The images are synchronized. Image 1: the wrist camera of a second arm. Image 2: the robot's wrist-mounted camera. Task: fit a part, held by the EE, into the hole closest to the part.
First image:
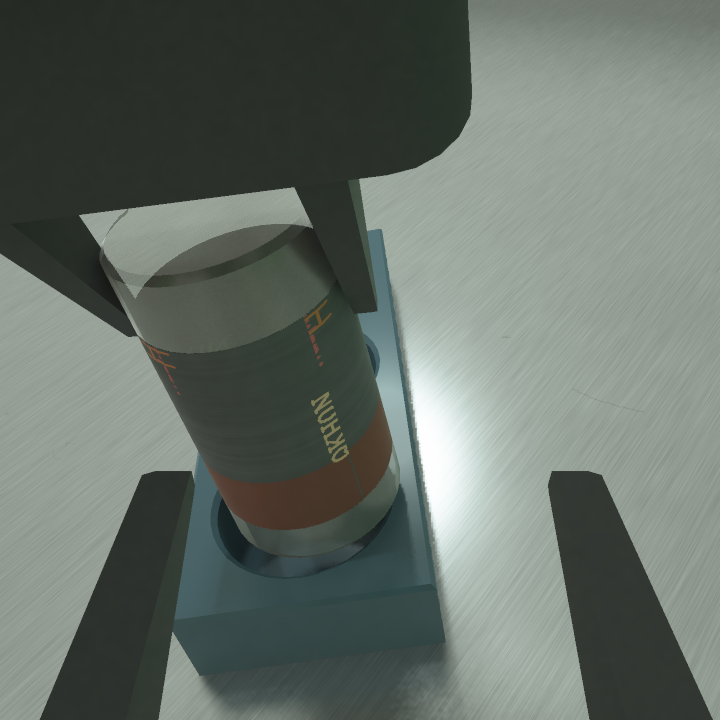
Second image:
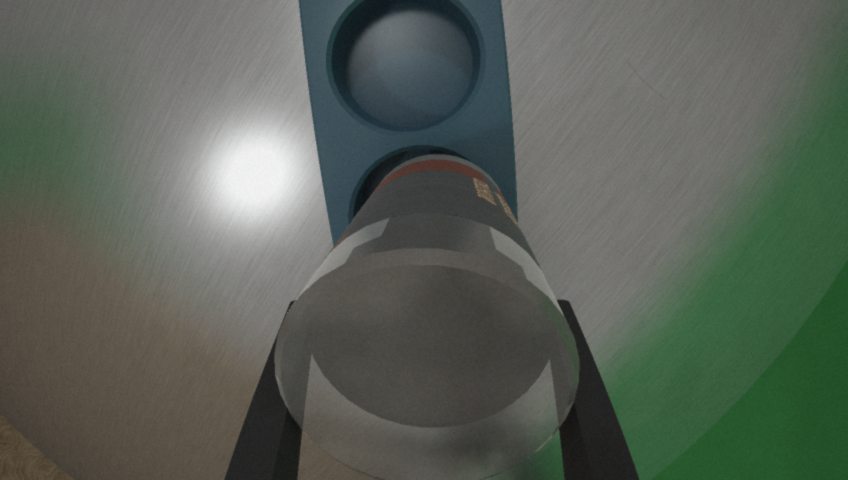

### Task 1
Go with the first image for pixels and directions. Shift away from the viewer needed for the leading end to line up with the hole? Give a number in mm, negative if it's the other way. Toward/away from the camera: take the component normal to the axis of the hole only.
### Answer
2.0

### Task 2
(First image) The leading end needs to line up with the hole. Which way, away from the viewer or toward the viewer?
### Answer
Away

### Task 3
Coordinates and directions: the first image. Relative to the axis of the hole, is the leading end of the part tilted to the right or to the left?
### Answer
Right

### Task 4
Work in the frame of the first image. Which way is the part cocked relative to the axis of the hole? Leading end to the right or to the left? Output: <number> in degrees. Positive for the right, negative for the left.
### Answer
3
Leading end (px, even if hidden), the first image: (316, 487)
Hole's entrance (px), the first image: (301, 497)
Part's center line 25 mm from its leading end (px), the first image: (297, 439)
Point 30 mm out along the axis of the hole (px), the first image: (282, 439)
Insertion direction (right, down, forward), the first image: [0.16, 0.76, 0.63]
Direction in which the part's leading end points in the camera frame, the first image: [0.22, 0.75, 0.63]
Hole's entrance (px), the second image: (423, 220)
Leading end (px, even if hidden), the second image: (437, 223)
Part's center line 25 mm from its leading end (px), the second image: (436, 243)
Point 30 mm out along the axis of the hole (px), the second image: (423, 243)
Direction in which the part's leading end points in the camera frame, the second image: [0.05, -0.34, 0.94]
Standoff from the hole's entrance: 4.3 mm
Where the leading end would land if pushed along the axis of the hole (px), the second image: (437, 220)
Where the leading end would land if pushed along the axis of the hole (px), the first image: (319, 495)

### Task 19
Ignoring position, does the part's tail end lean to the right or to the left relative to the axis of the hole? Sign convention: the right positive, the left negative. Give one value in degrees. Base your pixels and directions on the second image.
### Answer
-3

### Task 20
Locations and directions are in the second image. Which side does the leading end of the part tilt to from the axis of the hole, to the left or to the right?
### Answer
Right

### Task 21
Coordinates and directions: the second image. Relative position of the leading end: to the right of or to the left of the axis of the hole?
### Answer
Right
